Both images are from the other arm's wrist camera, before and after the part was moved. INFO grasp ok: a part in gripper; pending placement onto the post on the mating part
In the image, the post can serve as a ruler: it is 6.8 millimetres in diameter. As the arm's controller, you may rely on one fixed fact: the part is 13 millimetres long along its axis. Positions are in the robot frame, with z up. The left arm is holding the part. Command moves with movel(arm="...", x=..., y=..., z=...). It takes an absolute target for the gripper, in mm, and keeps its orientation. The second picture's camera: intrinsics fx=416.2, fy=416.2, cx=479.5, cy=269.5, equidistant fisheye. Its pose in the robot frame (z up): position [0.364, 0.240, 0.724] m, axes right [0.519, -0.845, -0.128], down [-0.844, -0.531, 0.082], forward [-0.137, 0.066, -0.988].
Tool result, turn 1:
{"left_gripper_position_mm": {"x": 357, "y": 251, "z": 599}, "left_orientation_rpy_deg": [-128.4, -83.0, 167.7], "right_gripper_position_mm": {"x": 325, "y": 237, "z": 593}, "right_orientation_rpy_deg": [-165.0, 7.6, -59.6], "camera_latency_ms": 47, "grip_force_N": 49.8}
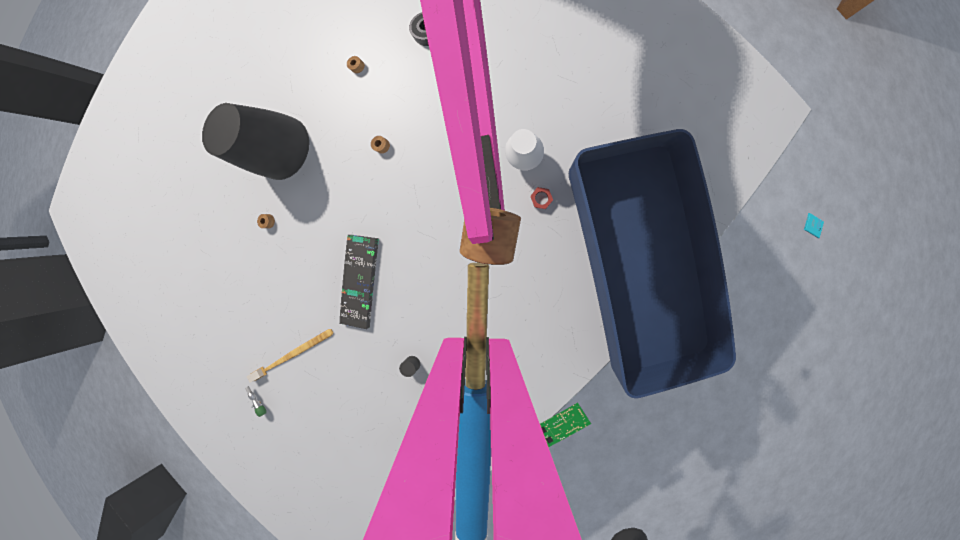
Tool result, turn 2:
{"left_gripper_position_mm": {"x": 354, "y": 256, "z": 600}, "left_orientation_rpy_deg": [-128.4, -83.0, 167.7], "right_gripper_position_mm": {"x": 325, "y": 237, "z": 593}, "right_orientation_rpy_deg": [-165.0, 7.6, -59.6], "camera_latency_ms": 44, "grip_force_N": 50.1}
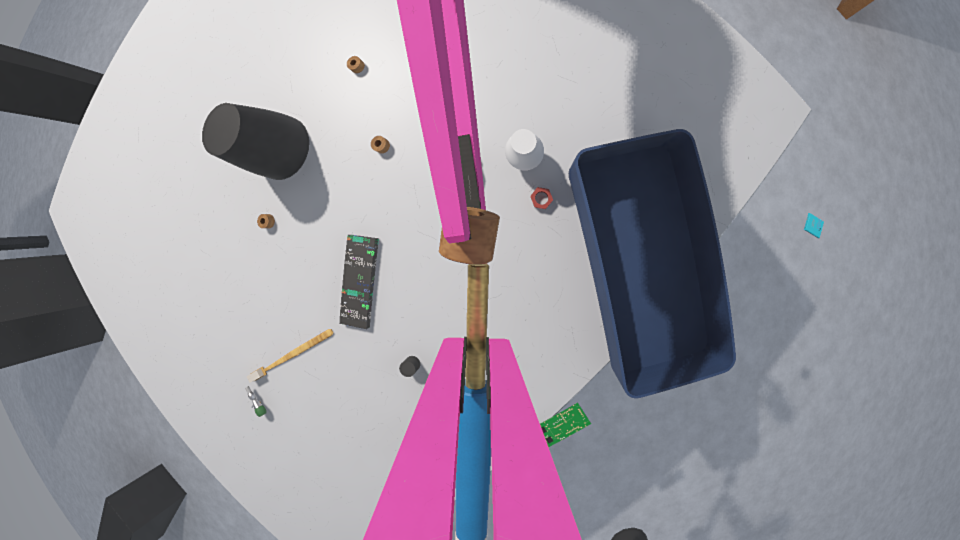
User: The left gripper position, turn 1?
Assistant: {"x": 357, "y": 251, "z": 599}

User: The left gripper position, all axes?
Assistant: {"x": 354, "y": 256, "z": 600}
